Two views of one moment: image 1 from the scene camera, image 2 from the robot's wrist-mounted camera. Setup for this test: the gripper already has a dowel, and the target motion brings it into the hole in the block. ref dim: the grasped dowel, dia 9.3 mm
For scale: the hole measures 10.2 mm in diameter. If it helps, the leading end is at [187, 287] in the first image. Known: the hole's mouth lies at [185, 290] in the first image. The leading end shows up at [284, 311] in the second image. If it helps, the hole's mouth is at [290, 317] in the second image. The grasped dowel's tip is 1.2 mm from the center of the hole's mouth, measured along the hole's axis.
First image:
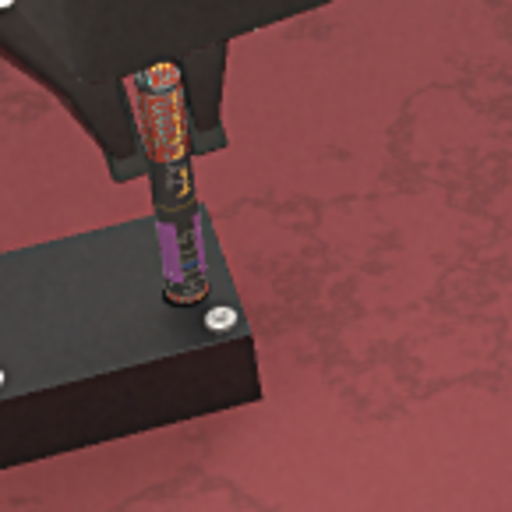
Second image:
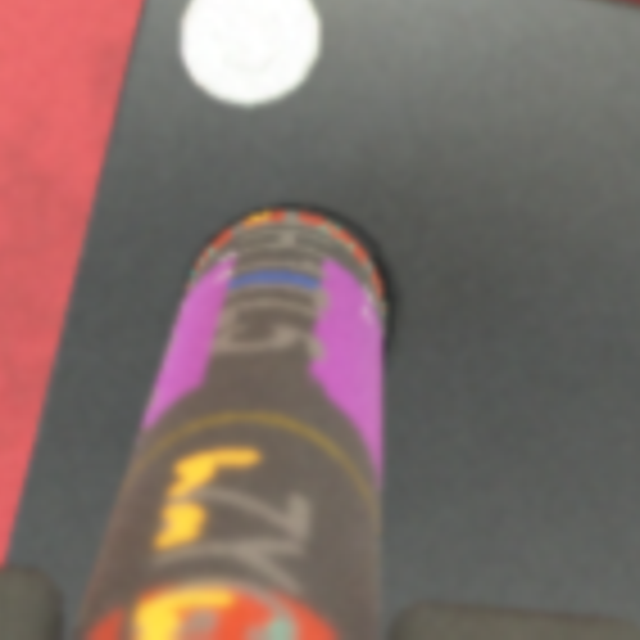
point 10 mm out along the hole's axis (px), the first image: [179, 257]
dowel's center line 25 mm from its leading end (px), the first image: [174, 202]
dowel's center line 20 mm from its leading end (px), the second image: [257, 474]
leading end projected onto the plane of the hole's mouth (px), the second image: [285, 303]
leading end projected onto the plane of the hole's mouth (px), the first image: [187, 292]
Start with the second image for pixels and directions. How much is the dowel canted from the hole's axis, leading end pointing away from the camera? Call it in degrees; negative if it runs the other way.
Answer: 1
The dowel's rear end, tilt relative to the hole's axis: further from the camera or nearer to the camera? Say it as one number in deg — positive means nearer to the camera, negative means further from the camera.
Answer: 1
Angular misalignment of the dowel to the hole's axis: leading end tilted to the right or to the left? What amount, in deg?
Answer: 1° right
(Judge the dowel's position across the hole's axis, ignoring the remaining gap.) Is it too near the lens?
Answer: Yes
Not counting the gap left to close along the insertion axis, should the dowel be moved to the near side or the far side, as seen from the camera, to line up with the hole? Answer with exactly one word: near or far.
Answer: far
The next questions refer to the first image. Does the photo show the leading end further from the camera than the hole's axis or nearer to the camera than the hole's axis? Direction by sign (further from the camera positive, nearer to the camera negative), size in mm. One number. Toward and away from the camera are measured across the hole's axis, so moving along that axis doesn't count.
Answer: -0.5
